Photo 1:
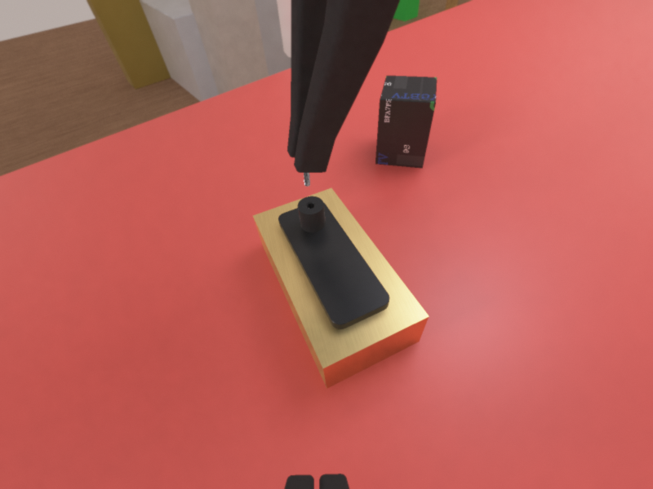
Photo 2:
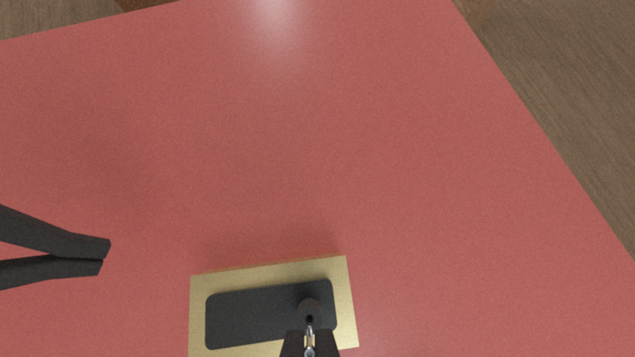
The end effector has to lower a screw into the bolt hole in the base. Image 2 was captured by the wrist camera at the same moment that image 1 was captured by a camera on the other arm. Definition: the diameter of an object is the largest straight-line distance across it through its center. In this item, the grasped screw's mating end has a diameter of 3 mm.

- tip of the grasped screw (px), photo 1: (307, 184)
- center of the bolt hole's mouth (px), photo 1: (310, 204)
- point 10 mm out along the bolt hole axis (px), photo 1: (308, 190)
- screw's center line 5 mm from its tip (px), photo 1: (306, 176)
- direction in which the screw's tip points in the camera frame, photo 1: [0.02, 0.65, 0.76]
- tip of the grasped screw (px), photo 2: (309, 329)
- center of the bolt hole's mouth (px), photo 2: (309, 319)
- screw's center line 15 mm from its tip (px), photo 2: (309, 345)
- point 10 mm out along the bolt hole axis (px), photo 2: (309, 326)
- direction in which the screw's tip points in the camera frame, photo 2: [-0.03, 0.23, 0.97]
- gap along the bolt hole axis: 14.0 mm
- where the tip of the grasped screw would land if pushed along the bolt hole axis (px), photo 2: (309, 318)
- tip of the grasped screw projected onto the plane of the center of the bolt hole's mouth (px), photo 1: (310, 205)
